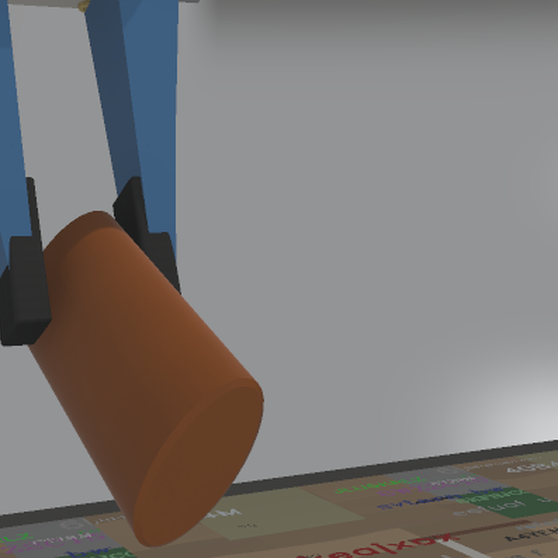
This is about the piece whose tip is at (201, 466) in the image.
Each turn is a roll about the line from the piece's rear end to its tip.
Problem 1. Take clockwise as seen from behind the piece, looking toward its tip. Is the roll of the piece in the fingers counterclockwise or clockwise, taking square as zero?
Counterclockwise
